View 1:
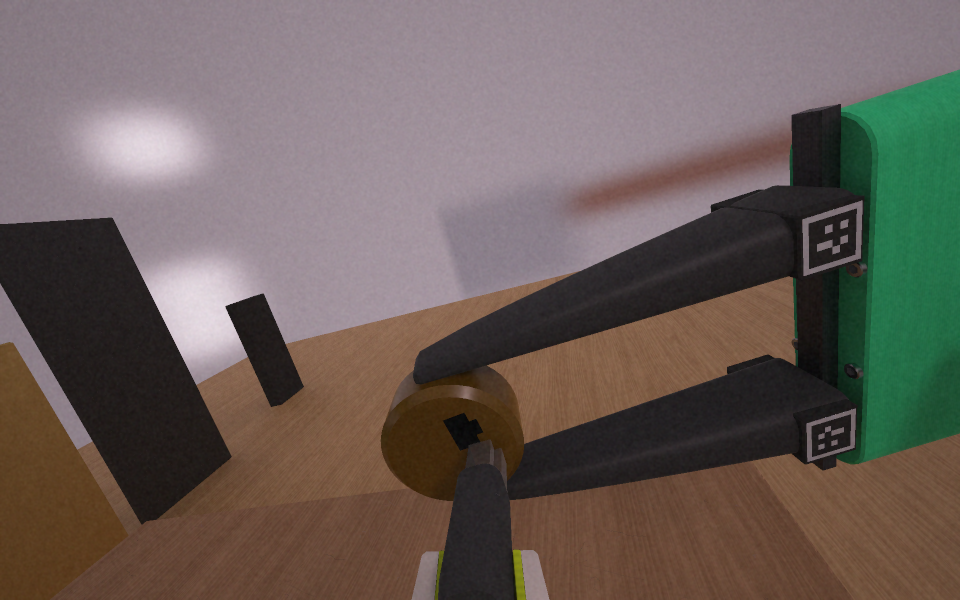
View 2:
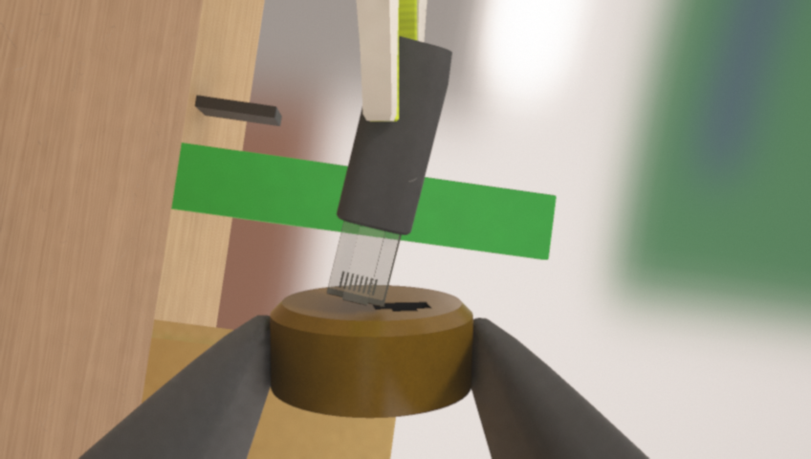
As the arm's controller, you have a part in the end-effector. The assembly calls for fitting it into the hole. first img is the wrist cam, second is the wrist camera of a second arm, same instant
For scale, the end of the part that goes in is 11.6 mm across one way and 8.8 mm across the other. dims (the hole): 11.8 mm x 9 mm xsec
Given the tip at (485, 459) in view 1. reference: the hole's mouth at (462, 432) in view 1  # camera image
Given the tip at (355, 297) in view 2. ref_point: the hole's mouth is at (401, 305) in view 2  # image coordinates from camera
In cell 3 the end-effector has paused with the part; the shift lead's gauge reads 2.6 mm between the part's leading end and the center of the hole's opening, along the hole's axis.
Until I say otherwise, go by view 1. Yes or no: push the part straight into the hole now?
No. Tilt the part's tail end 3.2 degrees right and 13.0 degrees away from the camera, pivoting on its tip. Turn it 6.6 degrees counterclockwise, as seen from its tail end. Move the part 6.9 mm left and 7.7 mm toward the camera. Then slide it straight in.
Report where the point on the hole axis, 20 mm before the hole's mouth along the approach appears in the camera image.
(458, 486)
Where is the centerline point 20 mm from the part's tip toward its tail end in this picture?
(482, 504)
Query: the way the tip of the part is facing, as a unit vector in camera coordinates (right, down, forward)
[0.05, -0.14, 0.99]
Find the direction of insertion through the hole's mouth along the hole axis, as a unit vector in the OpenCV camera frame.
[0.00, -0.36, 0.93]
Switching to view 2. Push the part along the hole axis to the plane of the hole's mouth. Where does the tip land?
(355, 309)
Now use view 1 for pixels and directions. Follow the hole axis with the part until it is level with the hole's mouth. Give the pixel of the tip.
(485, 453)
